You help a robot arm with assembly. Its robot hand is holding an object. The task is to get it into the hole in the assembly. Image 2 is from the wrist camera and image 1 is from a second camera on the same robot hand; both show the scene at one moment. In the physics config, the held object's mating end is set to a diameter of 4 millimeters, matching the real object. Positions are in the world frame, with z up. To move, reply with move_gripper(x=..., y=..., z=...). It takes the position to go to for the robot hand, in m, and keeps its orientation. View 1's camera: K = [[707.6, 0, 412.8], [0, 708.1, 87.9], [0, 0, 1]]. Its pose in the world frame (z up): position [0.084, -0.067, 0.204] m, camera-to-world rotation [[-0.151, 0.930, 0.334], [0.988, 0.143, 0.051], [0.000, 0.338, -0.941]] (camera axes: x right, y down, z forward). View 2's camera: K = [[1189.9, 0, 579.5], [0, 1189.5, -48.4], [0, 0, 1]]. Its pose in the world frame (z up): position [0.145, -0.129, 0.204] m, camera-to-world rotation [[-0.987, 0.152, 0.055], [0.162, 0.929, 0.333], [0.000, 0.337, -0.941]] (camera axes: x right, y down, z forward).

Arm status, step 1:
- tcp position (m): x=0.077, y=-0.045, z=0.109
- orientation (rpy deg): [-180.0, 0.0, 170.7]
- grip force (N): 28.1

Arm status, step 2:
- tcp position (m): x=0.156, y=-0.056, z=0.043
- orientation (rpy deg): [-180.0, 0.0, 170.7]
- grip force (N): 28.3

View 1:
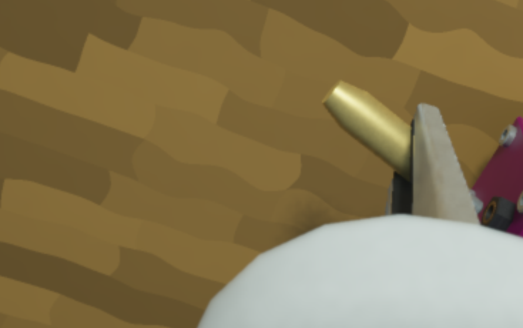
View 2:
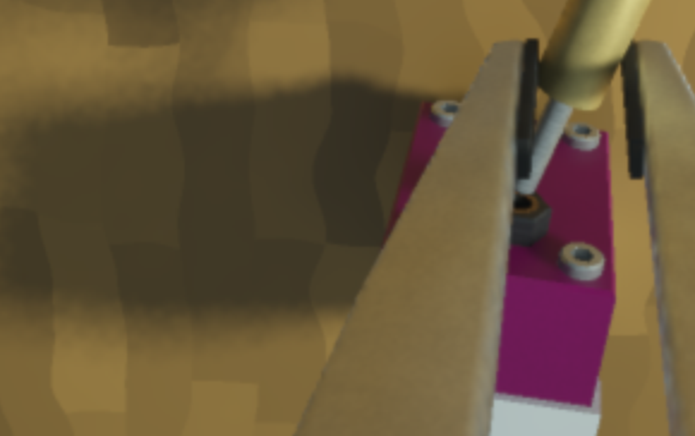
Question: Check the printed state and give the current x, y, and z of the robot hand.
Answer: x=0.156, y=-0.056, z=0.043
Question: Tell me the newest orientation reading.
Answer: [-180.0, 0.0, 170.7]
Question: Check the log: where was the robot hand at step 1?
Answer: x=0.077, y=-0.045, z=0.109
